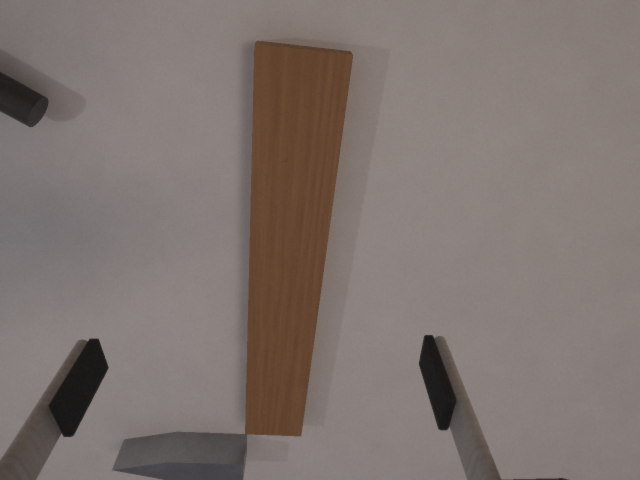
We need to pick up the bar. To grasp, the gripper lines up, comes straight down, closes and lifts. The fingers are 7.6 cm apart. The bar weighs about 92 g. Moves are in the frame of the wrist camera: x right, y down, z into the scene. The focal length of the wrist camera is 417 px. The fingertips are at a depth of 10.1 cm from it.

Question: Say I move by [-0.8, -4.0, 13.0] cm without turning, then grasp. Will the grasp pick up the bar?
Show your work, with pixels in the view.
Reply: Open fingertips: [212, 216] and [349, 216]
Their height above the table: 0.7 cm
Way in: clear.
The fingers overlap it by 0.6 cm from their tips.
Width at the pads: 4.4 cm
Once gripped, the pads press on it head-on.
Weight: about 92 g
Center of mass: [284, 289], 5.1 cm horizontally from the middle of where it's gripped
The pads can hold that.
Answer: Yes

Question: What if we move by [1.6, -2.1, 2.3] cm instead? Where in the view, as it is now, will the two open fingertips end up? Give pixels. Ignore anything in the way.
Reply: [198, 259] and [455, 258]

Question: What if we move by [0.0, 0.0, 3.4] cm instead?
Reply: [159, 323] and [395, 321]

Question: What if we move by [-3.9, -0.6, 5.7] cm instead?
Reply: [79, 295] and [283, 294]

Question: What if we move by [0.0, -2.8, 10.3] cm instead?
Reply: [214, 237] and [370, 237]
